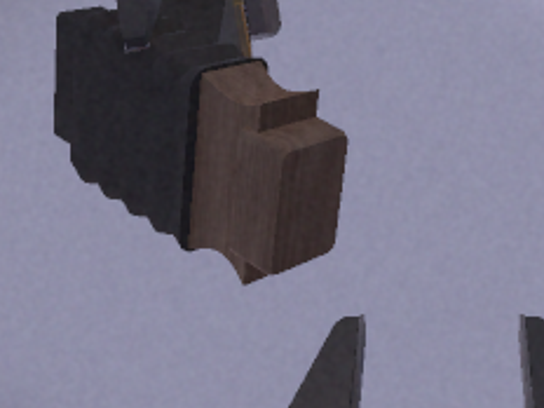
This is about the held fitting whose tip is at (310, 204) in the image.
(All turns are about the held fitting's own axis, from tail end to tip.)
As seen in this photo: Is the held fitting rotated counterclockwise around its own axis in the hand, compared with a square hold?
no

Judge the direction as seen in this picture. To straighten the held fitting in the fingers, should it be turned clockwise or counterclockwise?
counterclockwise
